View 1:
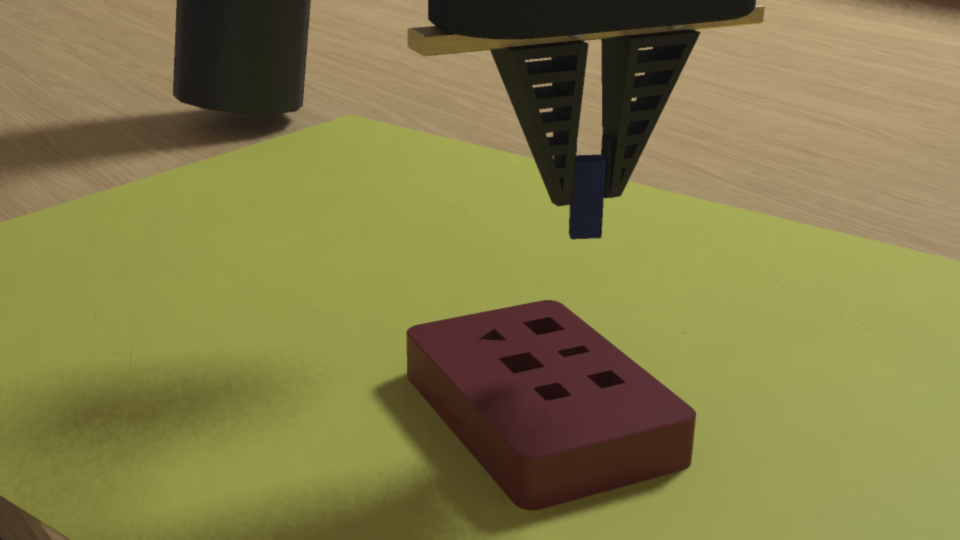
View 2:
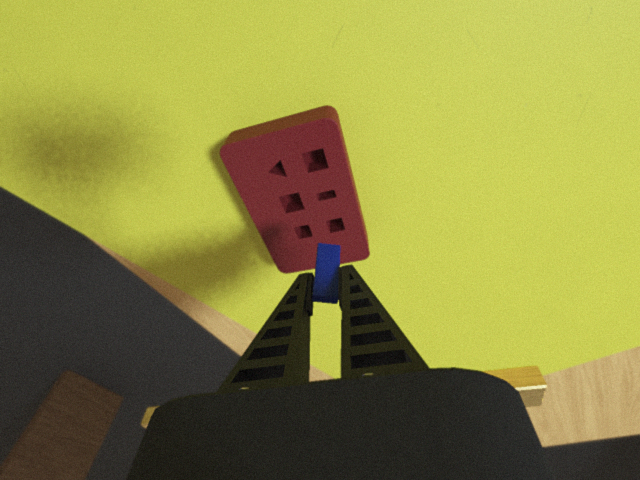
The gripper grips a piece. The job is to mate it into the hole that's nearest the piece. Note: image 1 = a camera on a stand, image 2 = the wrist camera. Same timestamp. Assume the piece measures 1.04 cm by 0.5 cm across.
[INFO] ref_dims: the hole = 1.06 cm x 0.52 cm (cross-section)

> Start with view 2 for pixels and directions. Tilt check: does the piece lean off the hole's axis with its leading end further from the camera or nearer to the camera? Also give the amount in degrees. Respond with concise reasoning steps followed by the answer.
Leading end at (328, 247)
20 mm back along its center line: (326, 283)
If it were straight, that would be at (328, 279)
The difference has a component of 3.9 px further from the camera
At about 1.65 px/mm, that's 3.9 / 1.65 = 2.4 mm
Its back end leans asin(2.4 / 20) = 7° that way, so its leading end points nearer to the camera
Final answer: nearer, 7 deg
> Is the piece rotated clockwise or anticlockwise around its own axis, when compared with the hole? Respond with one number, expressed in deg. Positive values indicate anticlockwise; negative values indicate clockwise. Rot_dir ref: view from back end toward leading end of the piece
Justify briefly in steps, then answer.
Across its leading end, its midline runs from (317, 246) to (339, 248)
Matched to the hole, that would run from (317, 249) to (339, 246)
So it's rolled about 21° clockwise
Final answer: -21
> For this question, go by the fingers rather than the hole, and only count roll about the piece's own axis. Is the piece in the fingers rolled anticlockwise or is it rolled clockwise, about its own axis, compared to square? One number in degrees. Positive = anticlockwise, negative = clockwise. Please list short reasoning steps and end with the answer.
Across its leading end, its midline runs from (317, 246) to (339, 248)
Square in the fingers, that would run from (317, 249) to (339, 246)
So it's rolled about 21° clockwise
Final answer: -21
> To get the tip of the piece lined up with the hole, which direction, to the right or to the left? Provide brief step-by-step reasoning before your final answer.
Leading end at (328, 247), hole at (326, 195)
Gap along the axis ≈ 43.2 mm
Pushed straight in, it lands at (329, 196)
Its miss has a component of 3.3 px to the right
Scale that way ≈ 1.8 px/mm
Offset = 3.3 / 1.8 = 1.8 mm
Final answer: left
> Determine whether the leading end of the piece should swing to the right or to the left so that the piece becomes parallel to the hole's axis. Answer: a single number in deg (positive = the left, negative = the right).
+2
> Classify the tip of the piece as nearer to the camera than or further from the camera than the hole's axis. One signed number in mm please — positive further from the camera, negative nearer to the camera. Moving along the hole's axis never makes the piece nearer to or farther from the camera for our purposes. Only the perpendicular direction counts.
+0.4
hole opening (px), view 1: (573, 351)
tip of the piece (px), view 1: (585, 235)
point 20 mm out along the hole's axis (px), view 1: (576, 298)
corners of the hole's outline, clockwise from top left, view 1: (556, 351), (583, 345), (590, 351), (563, 357)
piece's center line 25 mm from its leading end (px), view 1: (588, 166)
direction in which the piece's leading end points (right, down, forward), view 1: [0.01, 0.86, 0.51]
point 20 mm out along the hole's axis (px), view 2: (325, 216)
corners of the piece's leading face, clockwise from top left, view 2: (317, 242), (340, 245), (339, 252), (316, 250)
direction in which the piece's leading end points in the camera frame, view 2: [0.07, -0.73, 0.68]
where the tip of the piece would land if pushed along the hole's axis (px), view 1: (579, 351)
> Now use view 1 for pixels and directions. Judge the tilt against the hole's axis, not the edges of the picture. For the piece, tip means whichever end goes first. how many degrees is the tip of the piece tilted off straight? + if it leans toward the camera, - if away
-7°
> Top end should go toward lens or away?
away
